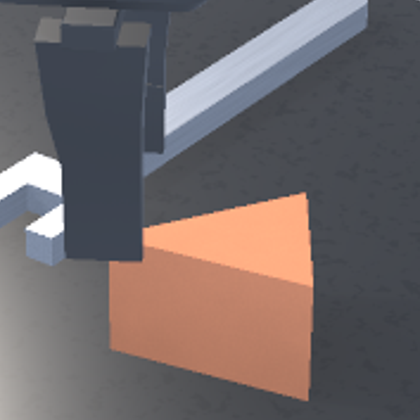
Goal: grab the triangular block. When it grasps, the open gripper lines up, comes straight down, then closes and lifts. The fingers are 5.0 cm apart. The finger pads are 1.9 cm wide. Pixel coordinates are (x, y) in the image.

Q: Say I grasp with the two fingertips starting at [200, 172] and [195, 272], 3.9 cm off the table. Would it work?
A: No
